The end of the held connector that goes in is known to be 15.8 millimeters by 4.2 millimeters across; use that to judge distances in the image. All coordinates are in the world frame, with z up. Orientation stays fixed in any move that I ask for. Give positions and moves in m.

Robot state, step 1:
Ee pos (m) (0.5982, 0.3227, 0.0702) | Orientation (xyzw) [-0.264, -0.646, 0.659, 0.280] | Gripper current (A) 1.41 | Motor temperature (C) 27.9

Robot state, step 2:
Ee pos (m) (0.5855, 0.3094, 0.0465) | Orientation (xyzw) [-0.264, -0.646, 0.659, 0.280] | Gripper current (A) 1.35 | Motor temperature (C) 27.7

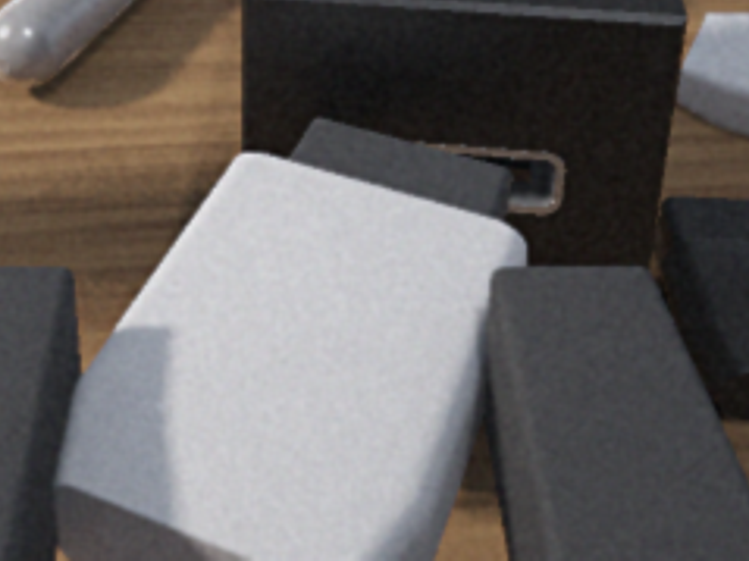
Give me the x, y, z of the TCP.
(0.5855, 0.3094, 0.0465)
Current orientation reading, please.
[-0.264, -0.646, 0.659, 0.280]
